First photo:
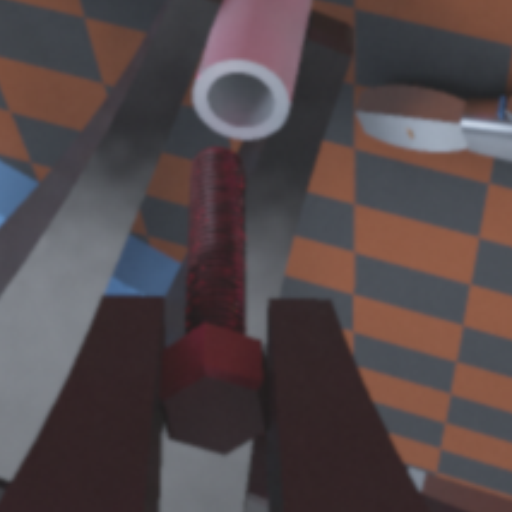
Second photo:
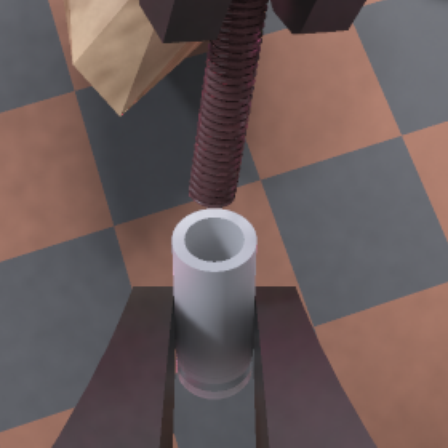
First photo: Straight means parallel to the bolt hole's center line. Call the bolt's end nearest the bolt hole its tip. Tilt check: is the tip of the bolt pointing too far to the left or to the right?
left

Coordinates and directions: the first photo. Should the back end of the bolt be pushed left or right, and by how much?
Left, 8.0°

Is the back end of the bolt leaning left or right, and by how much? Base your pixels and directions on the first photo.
Right, 8.0°

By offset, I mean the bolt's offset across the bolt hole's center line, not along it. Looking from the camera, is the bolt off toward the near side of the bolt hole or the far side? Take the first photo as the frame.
Far side

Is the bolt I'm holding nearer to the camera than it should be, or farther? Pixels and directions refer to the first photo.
It's farther than it should be.

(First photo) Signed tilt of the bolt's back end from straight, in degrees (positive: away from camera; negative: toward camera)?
-5.7°

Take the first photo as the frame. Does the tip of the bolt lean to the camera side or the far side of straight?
It leans to the far side, by 5.7°.
